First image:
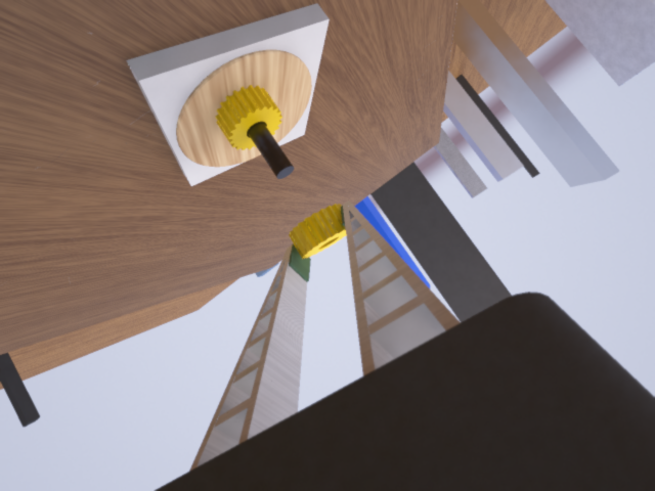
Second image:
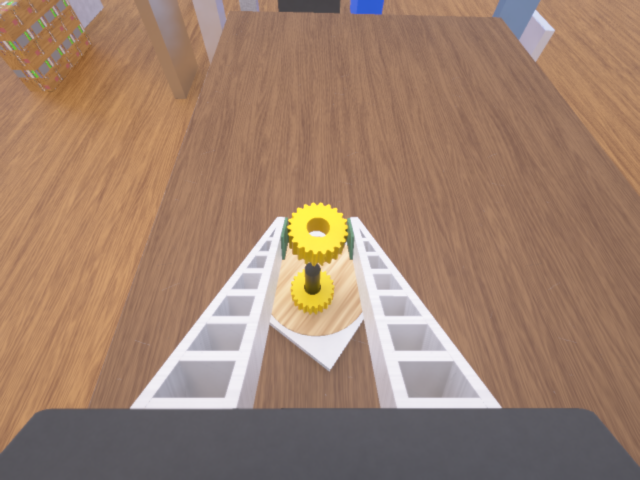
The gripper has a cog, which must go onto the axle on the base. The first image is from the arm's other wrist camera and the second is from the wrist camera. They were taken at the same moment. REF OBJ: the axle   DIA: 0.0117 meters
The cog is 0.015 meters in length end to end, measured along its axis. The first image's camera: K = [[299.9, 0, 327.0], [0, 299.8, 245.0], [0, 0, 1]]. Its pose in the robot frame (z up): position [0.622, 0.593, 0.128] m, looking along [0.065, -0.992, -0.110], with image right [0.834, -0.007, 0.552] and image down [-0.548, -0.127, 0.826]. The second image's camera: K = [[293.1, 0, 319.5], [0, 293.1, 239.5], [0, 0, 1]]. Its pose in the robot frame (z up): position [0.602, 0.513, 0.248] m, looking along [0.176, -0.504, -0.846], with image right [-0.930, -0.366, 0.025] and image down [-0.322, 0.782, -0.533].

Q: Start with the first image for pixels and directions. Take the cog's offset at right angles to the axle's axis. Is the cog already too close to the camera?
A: No
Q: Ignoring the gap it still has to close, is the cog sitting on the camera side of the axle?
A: No
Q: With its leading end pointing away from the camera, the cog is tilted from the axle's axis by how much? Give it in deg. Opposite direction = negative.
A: 1
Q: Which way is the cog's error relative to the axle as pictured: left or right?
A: Left
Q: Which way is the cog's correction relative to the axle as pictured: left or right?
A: Right
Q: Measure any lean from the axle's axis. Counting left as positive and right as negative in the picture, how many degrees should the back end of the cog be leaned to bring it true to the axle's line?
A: -3°
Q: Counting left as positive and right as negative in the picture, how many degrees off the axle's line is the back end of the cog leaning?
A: 3°
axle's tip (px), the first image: (285, 172)
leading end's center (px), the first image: (315, 220)
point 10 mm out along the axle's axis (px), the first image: (294, 186)
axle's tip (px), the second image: (312, 269)
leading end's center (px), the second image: (316, 240)
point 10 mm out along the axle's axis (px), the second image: (312, 262)
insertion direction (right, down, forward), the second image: [-0.02, 0.53, 0.85]
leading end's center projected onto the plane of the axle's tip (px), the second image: (316, 264)
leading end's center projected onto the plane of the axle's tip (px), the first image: (285, 176)
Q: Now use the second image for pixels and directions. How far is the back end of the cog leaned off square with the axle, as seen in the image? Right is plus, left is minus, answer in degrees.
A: 3°
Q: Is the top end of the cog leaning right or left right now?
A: Right
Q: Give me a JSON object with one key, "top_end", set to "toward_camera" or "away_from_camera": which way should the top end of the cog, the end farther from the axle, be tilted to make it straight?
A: {"top_end": "away_from_camera"}
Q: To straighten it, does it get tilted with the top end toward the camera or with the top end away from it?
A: Top away
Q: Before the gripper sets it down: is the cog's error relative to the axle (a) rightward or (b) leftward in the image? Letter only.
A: a
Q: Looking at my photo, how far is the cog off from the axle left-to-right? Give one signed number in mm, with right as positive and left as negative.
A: +2.3 mm
